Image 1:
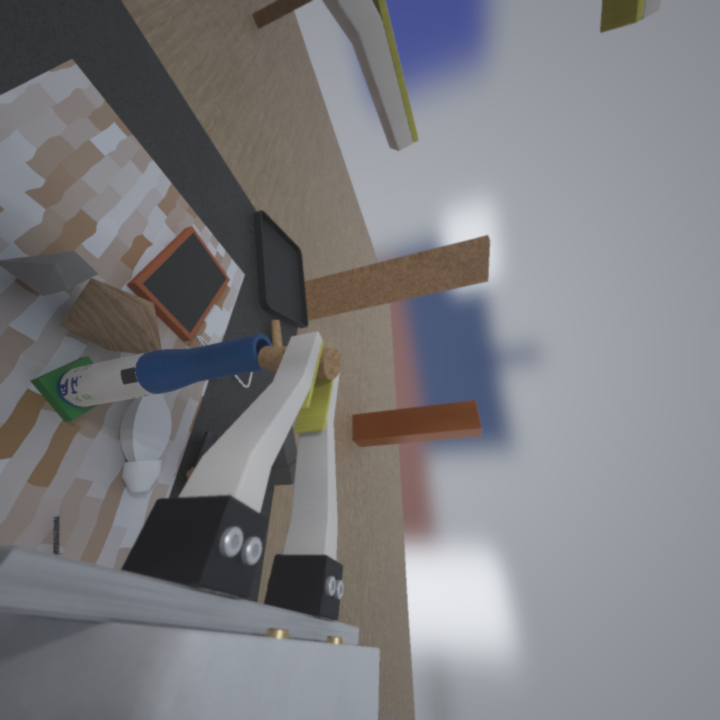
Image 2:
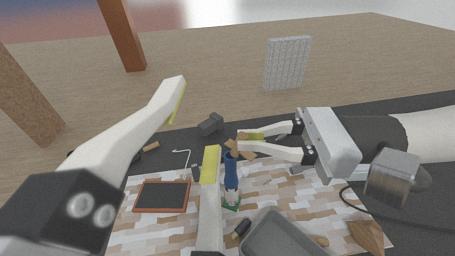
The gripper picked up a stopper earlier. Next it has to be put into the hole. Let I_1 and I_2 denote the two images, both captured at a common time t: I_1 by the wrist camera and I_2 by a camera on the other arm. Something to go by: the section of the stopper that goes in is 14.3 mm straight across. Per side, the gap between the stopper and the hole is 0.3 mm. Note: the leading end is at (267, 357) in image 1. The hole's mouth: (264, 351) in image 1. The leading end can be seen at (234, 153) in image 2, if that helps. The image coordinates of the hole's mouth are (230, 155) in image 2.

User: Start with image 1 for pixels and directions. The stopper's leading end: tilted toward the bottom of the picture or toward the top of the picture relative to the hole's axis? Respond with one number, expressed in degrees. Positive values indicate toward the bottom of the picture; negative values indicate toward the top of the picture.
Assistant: -11
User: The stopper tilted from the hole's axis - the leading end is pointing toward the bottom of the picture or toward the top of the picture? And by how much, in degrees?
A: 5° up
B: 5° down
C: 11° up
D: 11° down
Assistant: C
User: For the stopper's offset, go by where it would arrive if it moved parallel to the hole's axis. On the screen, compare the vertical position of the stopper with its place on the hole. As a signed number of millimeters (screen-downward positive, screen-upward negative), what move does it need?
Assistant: -4 mm
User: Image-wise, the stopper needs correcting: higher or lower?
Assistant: Higher
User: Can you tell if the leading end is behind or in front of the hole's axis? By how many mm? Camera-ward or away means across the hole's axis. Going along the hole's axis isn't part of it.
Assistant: 5 mm in front
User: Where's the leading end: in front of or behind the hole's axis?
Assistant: In front
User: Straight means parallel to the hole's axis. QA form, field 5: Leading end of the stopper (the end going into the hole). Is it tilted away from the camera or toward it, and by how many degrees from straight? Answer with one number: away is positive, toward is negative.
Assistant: 14°
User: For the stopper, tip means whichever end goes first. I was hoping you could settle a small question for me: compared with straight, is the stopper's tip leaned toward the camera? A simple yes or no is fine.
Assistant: No
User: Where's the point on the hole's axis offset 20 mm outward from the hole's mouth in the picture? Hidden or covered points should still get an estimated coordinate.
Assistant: (296, 345)
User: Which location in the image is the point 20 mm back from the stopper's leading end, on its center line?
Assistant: (295, 360)
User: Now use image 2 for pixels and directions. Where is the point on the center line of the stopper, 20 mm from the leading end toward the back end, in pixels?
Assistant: (238, 145)
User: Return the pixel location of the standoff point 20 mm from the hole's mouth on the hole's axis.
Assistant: (229, 146)
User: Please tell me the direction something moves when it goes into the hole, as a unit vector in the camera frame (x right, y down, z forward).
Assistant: [0.04, 0.76, 0.65]
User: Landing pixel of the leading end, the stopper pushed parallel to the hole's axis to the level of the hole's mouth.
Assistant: (234, 155)
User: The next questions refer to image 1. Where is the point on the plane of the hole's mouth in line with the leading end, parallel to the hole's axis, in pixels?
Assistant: (260, 359)
